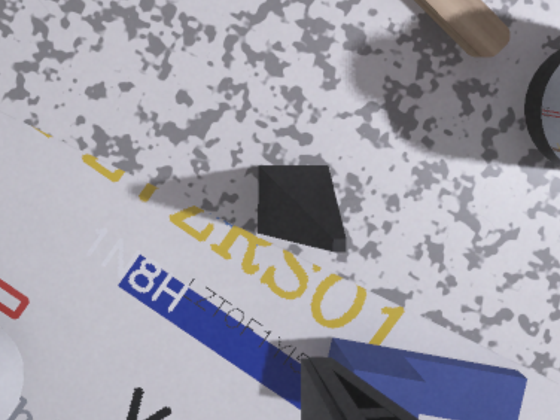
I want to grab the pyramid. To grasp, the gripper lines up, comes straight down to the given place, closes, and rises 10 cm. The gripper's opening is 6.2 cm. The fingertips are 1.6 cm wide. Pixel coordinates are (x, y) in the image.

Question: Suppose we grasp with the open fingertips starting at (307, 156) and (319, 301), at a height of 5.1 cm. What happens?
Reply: It's held firmly, and lifts cleanly.
